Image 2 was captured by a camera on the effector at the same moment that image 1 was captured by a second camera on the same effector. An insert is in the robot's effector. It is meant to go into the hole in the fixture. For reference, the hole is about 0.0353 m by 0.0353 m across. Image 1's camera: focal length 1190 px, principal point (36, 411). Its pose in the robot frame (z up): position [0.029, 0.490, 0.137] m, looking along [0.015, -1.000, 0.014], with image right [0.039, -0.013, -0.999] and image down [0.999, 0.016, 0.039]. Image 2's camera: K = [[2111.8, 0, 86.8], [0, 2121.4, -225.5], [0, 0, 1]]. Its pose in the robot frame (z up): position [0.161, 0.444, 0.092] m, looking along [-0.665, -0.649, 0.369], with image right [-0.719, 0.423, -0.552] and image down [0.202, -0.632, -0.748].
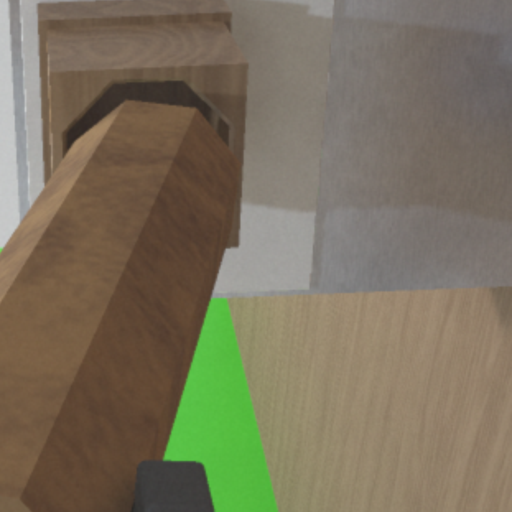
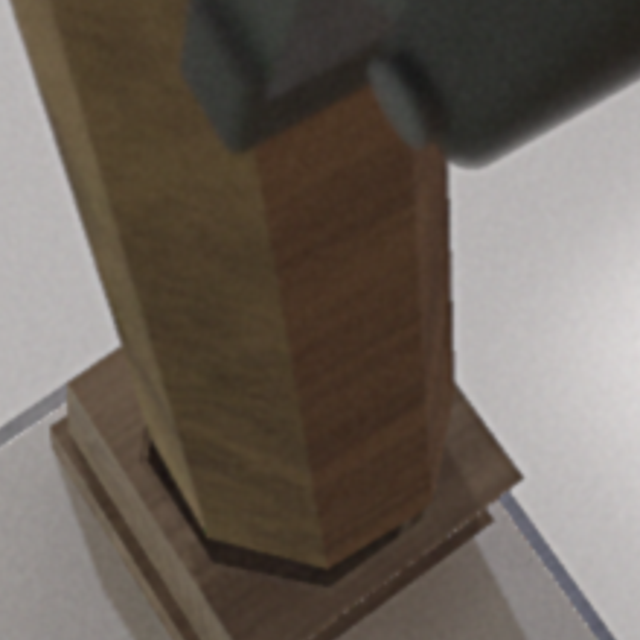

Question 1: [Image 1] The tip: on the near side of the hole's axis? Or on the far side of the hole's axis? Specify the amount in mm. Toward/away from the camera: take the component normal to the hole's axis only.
0.2 mm to the far side
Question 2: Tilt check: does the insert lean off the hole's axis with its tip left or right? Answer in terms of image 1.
Right
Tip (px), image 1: (153, 185)
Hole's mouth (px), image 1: (147, 163)
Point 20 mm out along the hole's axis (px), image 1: (156, 196)
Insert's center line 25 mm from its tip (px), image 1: (131, 231)
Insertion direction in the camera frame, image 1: [-0.01, -0.52, 0.86]
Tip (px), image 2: (302, 412)
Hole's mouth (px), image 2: (293, 429)
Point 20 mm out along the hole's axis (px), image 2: (308, 401)
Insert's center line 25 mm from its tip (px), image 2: (287, 326)
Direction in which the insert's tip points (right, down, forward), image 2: [0.15, 0.62, 0.77]
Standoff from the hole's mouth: 13.0 mm
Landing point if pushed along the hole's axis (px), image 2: (292, 430)
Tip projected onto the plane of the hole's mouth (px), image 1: (148, 164)
